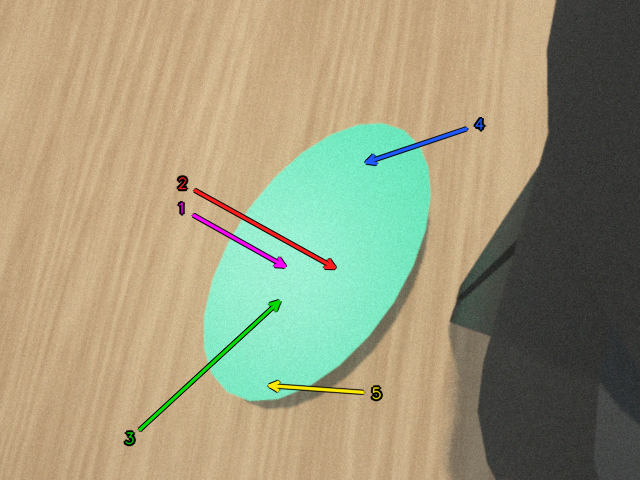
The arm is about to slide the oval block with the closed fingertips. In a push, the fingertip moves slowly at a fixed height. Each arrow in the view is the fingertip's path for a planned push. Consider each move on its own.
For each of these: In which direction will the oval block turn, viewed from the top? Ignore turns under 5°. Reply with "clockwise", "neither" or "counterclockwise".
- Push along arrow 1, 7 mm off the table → counterclockwise
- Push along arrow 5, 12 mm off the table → clockwise
